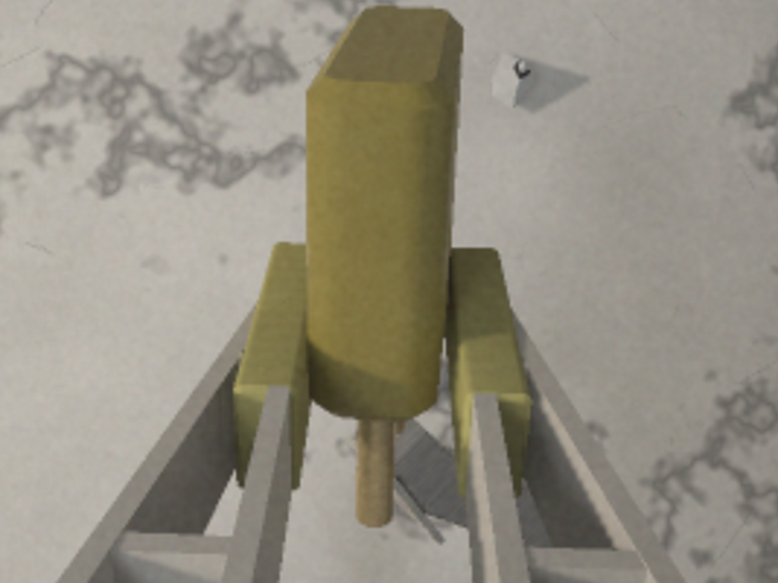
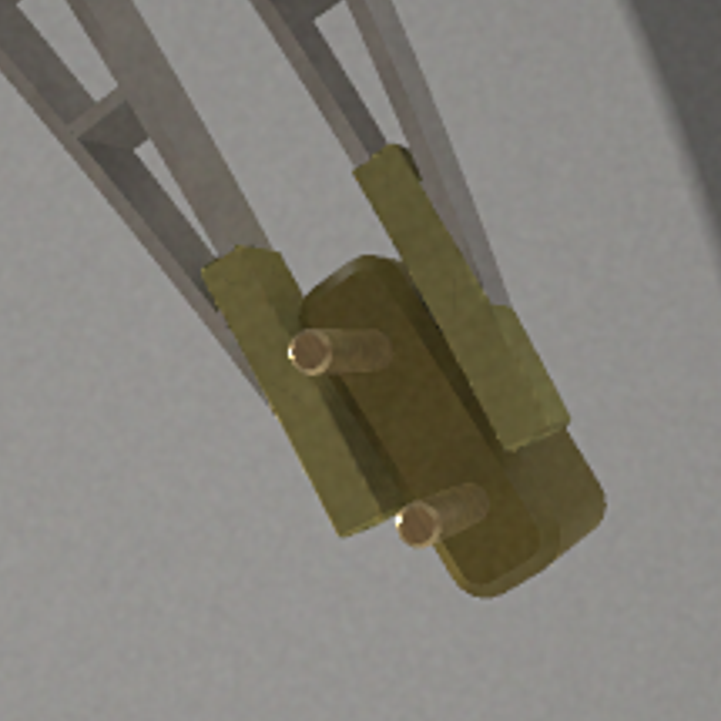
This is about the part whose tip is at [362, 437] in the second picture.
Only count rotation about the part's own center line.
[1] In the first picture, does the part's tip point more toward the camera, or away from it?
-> Away
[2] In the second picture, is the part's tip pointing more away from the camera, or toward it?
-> Toward
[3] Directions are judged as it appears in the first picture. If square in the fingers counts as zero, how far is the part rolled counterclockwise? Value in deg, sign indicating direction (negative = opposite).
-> -5
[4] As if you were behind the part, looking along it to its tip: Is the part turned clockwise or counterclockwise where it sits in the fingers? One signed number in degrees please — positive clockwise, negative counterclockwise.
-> +5
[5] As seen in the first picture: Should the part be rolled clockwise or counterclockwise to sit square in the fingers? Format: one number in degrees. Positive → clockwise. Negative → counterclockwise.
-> -5
